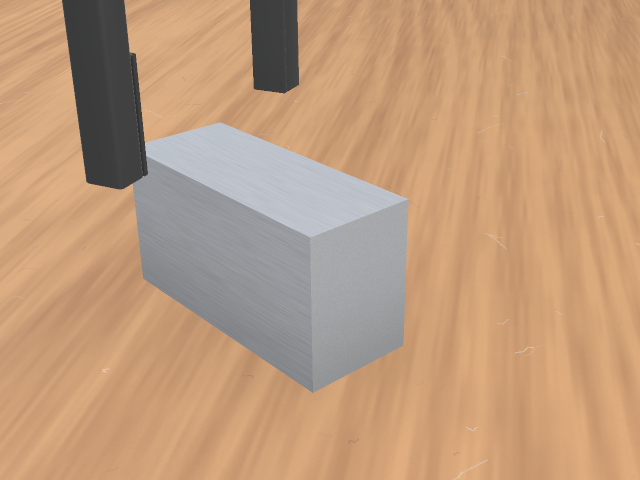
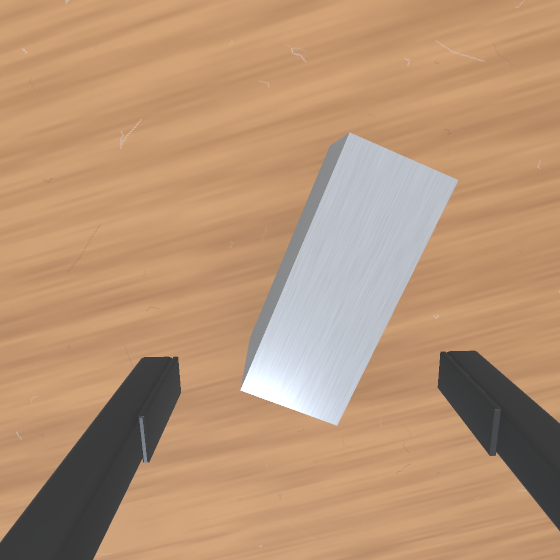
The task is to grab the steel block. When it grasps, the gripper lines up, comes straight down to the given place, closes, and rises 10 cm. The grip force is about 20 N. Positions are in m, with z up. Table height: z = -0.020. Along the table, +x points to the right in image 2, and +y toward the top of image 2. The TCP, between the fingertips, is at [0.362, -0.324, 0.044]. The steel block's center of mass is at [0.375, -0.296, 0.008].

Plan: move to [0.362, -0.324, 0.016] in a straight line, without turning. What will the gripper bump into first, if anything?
Nothing
